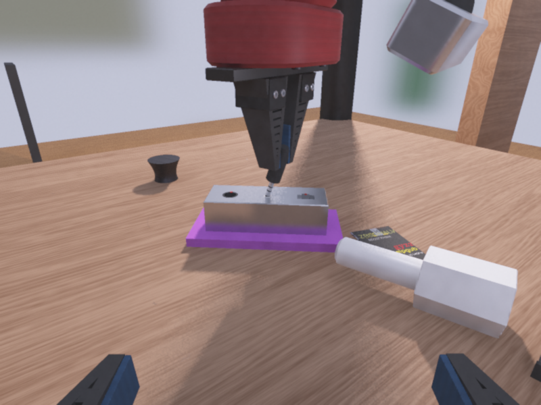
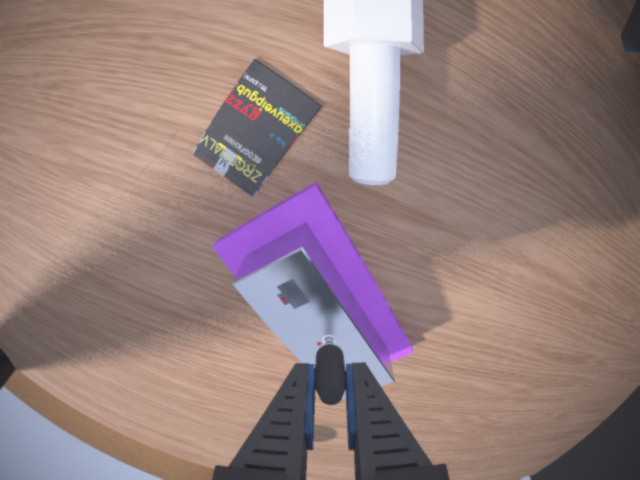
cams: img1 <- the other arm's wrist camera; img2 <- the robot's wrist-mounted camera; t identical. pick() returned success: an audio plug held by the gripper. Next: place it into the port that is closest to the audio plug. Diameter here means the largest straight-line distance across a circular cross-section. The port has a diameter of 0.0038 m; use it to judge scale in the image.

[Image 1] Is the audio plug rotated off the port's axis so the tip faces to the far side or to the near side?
Far side

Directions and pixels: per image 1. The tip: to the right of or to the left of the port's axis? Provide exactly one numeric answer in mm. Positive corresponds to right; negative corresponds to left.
-0.1

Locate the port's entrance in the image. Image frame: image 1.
(267, 195)

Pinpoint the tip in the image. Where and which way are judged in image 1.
(267, 195)

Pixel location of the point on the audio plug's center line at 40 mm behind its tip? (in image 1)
(284, 146)

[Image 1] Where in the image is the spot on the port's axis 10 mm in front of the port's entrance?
(267, 182)

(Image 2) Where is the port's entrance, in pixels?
(329, 339)

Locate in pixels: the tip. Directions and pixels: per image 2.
(329, 340)

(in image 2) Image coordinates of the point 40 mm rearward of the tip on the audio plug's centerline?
(331, 396)

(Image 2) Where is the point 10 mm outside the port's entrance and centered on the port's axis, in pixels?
(329, 357)

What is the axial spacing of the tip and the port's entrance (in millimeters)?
0.6 mm

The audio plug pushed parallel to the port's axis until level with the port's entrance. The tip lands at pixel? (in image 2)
(329, 339)

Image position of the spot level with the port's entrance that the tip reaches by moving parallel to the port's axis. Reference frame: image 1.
(267, 195)

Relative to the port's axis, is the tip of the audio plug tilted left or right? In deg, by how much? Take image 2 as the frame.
Left, 0.7 deg
